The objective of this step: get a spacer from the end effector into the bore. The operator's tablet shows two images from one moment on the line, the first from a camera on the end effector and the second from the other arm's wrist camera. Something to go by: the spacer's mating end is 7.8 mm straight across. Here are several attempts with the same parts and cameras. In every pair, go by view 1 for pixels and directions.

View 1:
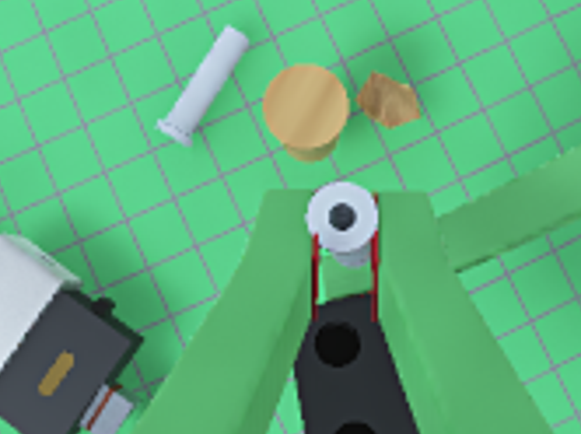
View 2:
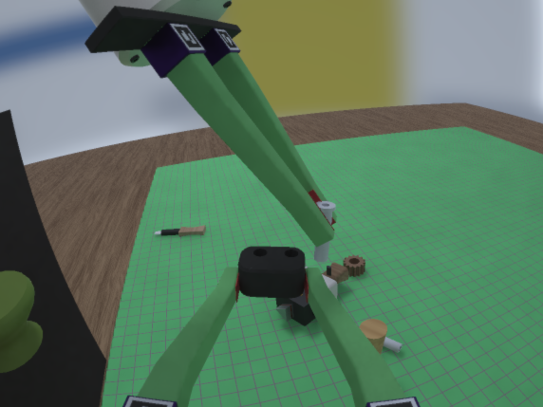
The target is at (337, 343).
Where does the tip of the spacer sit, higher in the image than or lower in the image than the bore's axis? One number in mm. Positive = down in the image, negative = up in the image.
-17.1
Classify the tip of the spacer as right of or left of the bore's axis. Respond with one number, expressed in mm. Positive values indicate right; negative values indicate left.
2.6
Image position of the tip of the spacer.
(353, 245)
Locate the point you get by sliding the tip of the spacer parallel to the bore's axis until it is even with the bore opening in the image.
(353, 245)
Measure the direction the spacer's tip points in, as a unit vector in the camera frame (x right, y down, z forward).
[0.05, 0.35, 0.94]

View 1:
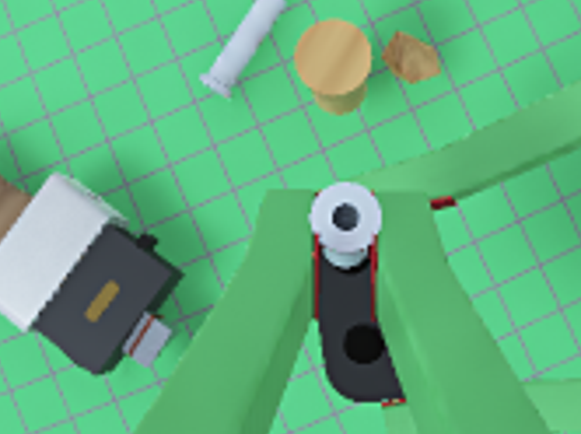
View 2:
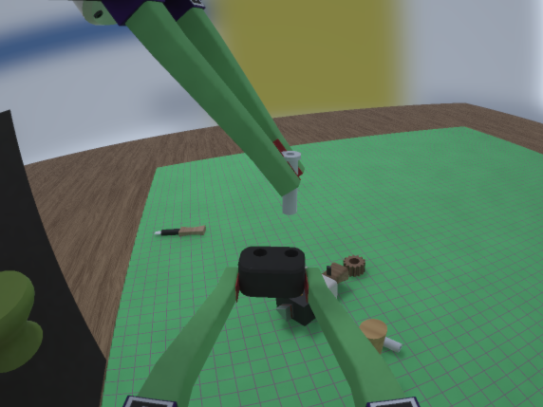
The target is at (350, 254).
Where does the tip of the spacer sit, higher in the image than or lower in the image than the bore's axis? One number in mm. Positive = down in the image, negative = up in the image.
1.6
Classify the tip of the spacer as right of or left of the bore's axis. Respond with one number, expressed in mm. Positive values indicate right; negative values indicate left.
-0.1
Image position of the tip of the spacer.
(345, 245)
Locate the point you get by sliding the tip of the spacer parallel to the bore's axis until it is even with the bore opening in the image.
(350, 262)
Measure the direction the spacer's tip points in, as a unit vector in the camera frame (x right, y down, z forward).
[0.00, 0.35, 0.94]
